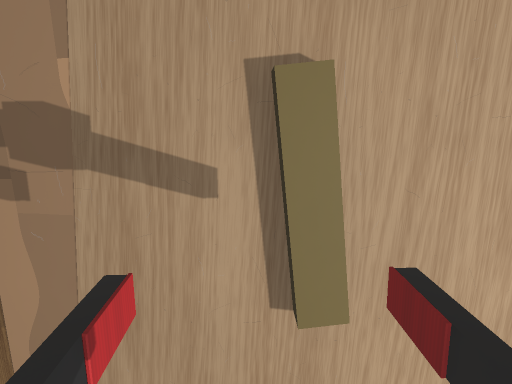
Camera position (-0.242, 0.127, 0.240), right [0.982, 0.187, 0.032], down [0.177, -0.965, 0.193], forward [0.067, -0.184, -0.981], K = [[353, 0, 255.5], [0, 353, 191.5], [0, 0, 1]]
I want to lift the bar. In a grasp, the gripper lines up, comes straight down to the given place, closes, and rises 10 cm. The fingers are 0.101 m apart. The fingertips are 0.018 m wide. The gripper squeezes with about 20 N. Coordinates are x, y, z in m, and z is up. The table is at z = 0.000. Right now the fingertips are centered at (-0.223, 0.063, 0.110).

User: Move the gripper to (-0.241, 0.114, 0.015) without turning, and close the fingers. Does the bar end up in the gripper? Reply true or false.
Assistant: false

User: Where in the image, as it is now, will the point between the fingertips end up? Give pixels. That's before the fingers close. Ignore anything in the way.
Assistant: (242, 143)

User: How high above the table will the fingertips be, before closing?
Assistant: 0.015 m
